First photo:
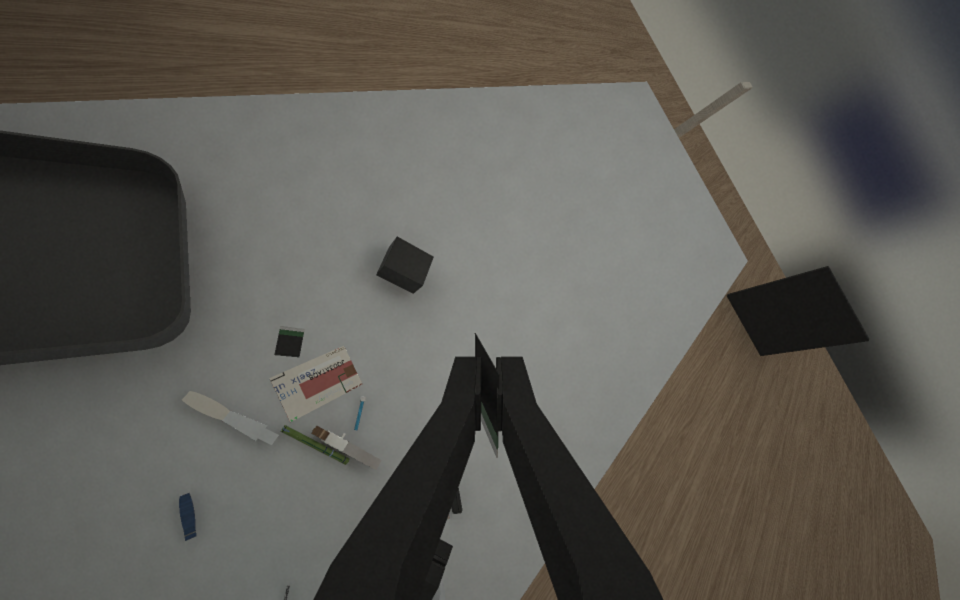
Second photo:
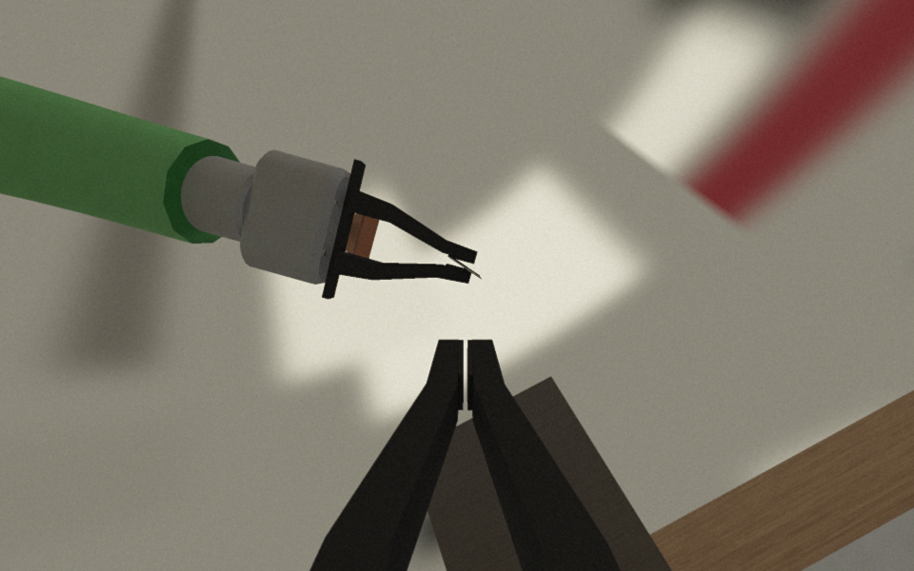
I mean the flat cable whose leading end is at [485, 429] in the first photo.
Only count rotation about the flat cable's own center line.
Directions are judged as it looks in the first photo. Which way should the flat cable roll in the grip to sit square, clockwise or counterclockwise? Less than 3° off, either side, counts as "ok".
Clockwise

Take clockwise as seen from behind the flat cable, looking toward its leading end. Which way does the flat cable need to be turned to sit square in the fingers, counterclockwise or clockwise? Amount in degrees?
Clockwise, 19°
